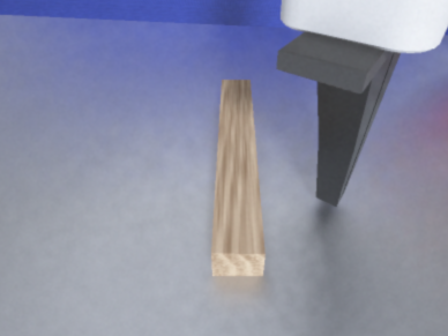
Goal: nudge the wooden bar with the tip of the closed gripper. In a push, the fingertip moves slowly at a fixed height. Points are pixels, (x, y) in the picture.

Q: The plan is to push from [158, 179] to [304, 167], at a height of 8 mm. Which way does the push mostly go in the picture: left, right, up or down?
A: right

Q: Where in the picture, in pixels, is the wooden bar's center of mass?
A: [236, 150]

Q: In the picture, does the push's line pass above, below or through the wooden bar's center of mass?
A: Below it

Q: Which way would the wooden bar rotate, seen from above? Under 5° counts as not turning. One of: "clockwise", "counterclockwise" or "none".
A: counterclockwise
